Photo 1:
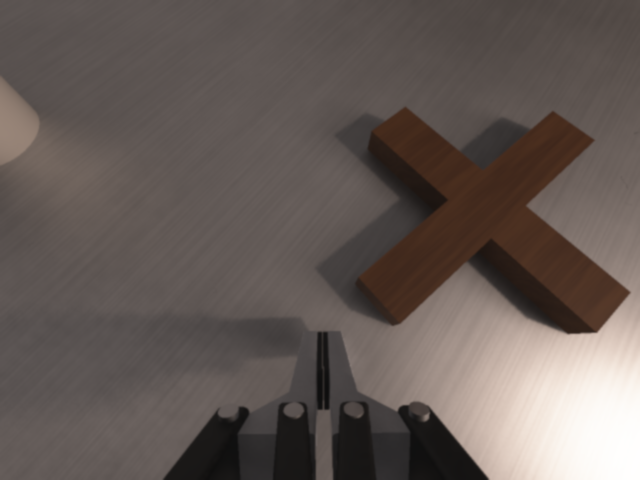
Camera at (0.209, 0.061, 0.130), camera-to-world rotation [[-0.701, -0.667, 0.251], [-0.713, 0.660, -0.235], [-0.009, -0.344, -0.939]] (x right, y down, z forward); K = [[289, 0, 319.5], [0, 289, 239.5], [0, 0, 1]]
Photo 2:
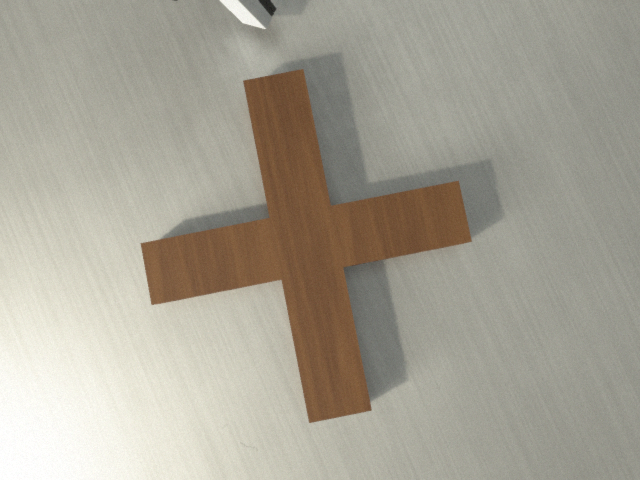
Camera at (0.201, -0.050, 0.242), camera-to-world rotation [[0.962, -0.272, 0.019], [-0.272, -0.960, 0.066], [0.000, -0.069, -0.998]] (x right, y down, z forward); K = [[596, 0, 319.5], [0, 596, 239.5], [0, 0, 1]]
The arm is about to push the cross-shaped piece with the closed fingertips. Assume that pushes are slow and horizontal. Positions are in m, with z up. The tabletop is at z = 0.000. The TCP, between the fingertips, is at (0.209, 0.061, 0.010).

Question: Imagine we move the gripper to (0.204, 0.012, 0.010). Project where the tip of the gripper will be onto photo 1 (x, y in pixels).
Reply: (412, 271)

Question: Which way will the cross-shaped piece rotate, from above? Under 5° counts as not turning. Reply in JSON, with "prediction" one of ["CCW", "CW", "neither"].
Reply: {"prediction": "neither"}
